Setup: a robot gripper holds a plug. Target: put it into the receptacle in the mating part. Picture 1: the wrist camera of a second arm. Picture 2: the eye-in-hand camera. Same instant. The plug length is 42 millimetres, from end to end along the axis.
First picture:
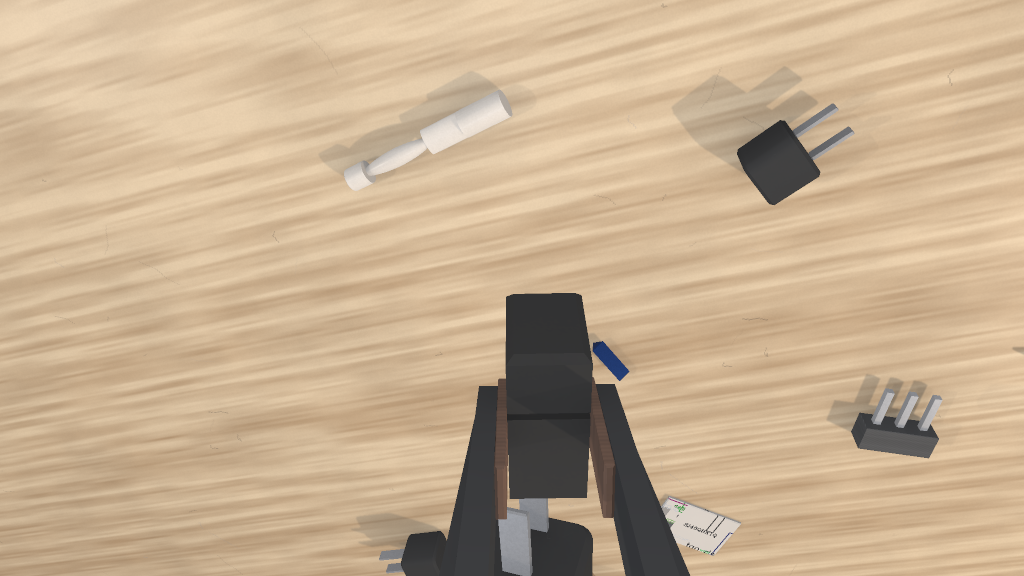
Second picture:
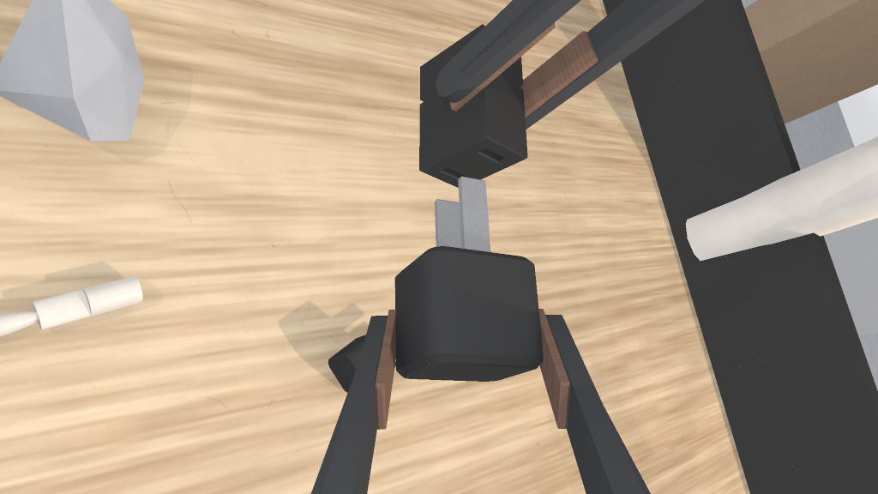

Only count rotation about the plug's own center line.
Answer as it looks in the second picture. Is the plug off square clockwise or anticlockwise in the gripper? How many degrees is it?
26 deg clockwise

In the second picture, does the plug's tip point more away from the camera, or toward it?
away
